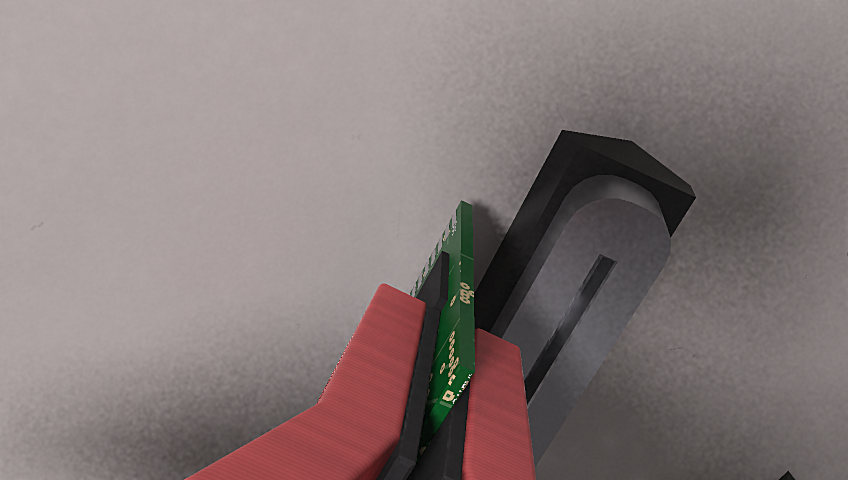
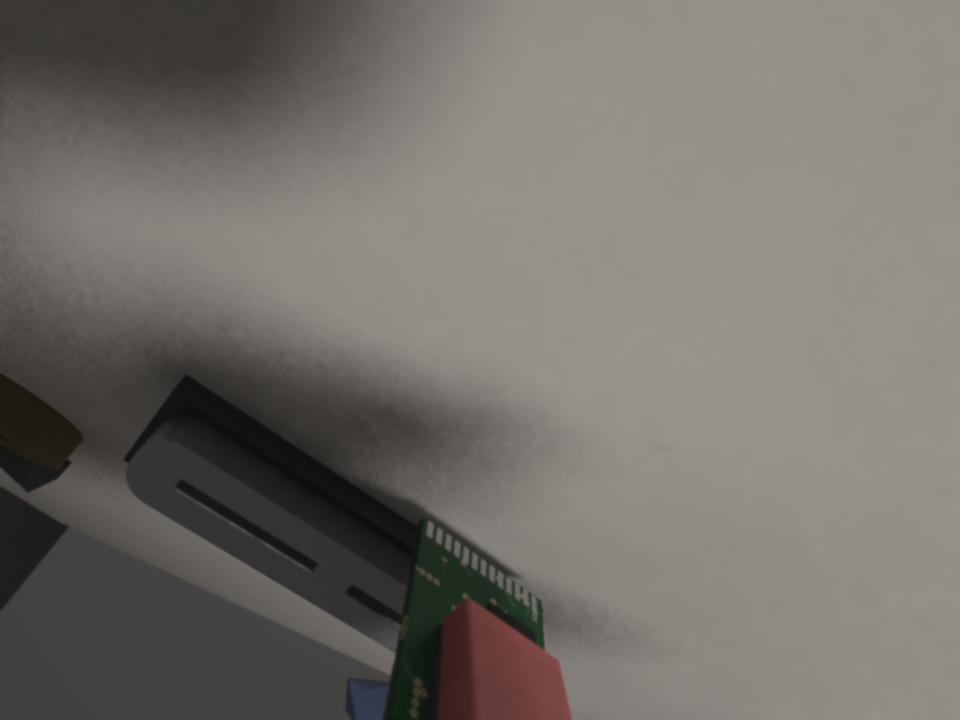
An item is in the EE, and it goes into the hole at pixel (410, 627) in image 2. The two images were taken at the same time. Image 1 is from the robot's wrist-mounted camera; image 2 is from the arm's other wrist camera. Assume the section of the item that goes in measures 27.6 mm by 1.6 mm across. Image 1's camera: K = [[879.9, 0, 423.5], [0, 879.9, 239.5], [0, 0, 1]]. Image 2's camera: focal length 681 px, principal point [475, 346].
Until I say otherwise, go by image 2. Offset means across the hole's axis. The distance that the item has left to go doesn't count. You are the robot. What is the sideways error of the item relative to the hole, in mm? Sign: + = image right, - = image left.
+12 mm

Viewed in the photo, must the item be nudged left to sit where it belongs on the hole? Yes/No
Yes

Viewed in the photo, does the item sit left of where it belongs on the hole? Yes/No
No

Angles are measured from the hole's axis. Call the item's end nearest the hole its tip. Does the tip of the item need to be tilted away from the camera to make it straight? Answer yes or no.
yes

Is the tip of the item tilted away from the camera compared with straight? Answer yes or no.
no

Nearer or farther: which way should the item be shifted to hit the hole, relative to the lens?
Farther

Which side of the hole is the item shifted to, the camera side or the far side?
The camera side, 17 mm.

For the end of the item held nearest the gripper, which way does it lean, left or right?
left

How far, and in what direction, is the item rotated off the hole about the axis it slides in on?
2 degrees clockwise

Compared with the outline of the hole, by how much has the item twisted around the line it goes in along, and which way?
Clockwise, 2°.
